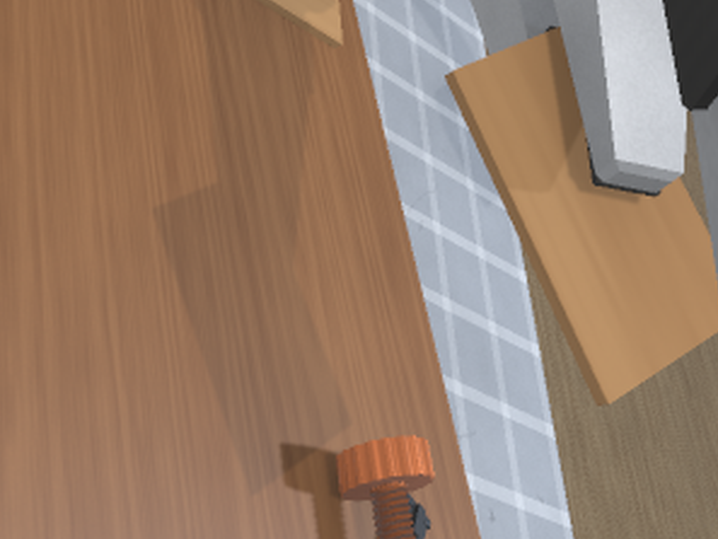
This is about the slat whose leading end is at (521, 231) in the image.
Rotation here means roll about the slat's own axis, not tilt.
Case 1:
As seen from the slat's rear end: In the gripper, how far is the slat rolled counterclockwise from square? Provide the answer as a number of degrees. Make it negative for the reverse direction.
+8
